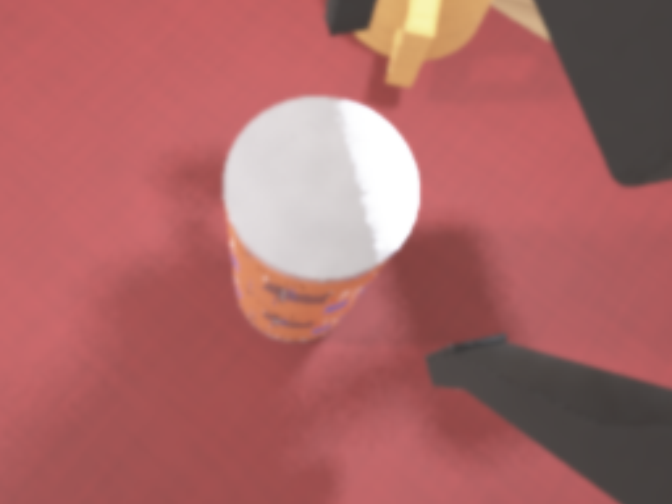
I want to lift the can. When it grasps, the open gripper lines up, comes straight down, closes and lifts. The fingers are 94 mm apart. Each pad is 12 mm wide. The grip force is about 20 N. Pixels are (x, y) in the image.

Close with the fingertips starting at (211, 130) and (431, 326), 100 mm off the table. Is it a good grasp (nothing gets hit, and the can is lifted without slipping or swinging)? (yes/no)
yes
